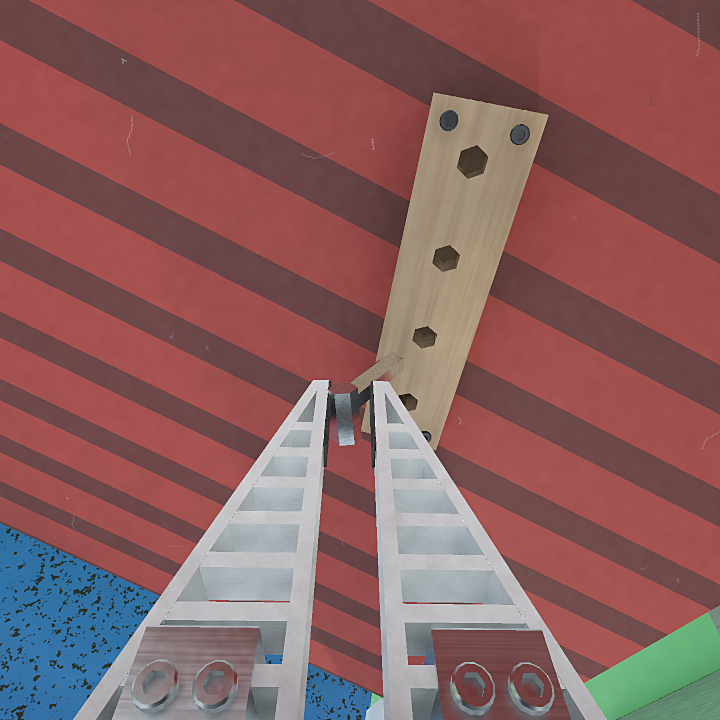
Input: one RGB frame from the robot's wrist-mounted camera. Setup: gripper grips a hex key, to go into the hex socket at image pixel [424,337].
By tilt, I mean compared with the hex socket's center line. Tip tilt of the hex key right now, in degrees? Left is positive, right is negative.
-19°
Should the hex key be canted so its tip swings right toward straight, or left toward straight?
Left
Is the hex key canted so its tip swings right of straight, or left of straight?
Right
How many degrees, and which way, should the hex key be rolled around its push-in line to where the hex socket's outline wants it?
17° clockwise.
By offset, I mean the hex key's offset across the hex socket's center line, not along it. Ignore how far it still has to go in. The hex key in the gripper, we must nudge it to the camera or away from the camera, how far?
To the camera, 7.5 mm.
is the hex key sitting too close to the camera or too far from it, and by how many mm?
too far from the camera, 7.5 mm
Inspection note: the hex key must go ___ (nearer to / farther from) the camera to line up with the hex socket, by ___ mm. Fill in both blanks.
Nearer to, 7.5 mm
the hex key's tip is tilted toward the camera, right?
no
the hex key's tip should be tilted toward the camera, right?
yes
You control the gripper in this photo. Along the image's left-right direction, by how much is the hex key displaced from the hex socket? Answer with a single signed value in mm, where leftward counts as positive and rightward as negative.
+8.0 mm
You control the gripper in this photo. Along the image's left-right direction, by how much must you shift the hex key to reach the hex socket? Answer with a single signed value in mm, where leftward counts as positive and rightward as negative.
-8.0 mm
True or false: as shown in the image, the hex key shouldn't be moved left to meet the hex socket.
True
